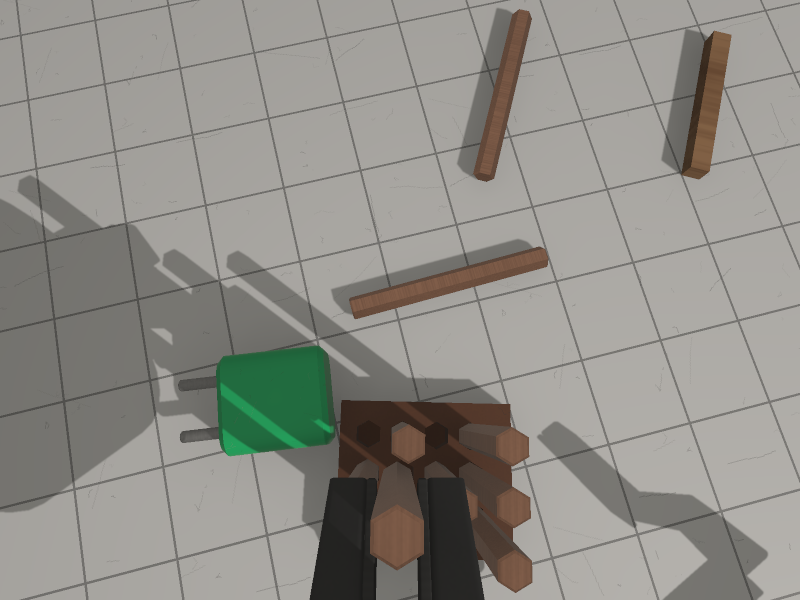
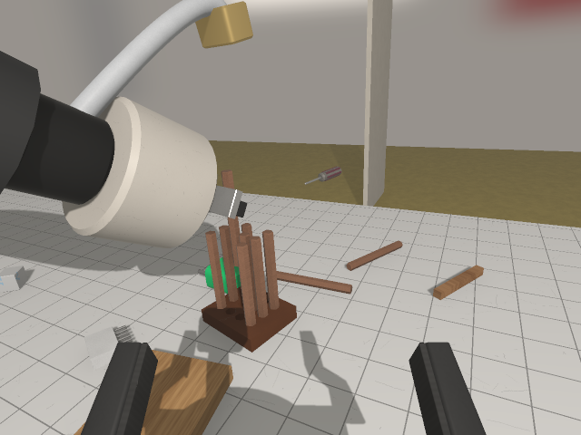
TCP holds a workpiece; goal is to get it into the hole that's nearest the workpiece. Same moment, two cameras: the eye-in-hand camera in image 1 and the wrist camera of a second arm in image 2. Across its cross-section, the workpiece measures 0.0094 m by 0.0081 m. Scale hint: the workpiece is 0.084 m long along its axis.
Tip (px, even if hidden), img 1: (397, 477)
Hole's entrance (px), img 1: (401, 474)
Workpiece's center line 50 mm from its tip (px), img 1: (397, 503)
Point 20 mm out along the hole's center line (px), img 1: (402, 480)
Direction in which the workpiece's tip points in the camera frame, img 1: [0.00, 0.21, 0.98]
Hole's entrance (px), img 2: (242, 303)
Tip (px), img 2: (238, 264)
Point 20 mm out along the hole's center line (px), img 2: (240, 284)
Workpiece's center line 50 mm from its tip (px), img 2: (231, 210)
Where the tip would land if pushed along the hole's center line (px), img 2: (243, 301)
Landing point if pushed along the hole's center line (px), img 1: (395, 466)
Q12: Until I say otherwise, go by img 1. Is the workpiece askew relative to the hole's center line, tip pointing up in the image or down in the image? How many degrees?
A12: 0 degrees
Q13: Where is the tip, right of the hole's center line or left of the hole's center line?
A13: Left
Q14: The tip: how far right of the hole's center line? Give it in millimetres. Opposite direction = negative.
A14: -2.1
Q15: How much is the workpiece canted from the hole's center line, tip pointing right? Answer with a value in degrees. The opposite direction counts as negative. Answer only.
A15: 1
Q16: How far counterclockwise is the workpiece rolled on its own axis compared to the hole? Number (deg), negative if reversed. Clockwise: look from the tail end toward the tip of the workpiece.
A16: 1
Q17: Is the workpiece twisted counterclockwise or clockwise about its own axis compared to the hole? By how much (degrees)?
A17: Counterclockwise, 1 degree
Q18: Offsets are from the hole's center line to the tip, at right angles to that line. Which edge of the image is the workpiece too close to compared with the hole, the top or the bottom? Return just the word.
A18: top
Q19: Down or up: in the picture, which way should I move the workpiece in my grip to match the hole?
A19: down
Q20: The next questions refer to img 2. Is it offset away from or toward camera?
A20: Away
